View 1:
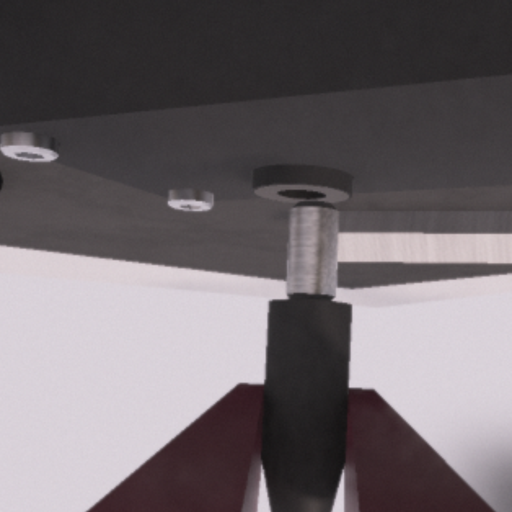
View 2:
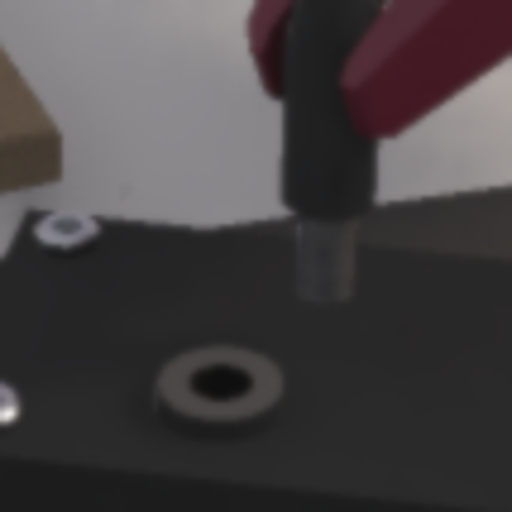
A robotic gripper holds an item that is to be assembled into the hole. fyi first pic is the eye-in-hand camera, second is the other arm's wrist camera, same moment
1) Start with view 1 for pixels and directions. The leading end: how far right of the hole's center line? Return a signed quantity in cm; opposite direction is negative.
0.16
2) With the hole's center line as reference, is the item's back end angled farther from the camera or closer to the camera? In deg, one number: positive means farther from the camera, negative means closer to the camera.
0.0
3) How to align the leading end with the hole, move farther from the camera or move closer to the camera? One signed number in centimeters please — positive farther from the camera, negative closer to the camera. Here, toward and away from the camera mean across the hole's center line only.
1.31
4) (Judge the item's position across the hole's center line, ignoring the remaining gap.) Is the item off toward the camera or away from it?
toward
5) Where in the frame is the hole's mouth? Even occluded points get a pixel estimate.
(301, 194)
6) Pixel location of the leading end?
(315, 203)
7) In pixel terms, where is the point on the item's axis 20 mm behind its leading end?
(306, 385)
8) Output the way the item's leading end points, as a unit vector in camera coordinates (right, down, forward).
[0.04, -1.00, 0.07]
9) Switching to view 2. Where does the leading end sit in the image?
(323, 297)
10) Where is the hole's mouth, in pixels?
(220, 383)
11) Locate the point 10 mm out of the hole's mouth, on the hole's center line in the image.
(224, 290)
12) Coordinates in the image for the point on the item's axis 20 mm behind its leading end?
(332, 112)
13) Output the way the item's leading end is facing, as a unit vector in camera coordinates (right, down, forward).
[-0.07, 0.94, 0.33]
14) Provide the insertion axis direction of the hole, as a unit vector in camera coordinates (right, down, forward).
[-0.07, 0.94, 0.33]
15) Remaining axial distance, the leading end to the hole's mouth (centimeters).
0.35 cm
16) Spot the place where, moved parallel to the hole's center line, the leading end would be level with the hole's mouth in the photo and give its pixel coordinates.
(321, 328)
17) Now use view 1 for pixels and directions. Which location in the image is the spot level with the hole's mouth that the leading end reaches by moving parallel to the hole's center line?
(316, 172)
